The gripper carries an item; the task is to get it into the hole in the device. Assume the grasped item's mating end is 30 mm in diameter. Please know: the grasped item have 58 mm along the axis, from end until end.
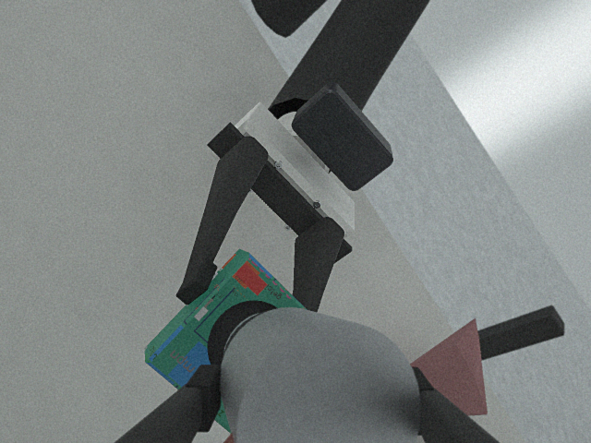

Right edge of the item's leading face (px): [306, 351]

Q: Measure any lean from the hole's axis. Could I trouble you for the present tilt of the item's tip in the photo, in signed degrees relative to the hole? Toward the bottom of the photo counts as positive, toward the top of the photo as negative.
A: +2°

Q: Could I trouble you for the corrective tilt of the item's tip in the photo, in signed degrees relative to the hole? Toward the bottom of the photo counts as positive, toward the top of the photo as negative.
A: -2°
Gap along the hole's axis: 12 mm
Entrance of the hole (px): [251, 344]
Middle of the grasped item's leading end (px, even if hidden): [266, 355]

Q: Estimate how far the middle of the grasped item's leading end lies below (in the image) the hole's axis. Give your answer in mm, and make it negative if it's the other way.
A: 1
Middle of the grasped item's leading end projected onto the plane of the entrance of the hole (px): [257, 345]
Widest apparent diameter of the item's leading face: 88 px
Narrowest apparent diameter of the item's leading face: 79 px
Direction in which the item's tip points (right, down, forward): [-0.32, 0.02, 0.95]
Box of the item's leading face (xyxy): [224, 313, 306, 398]
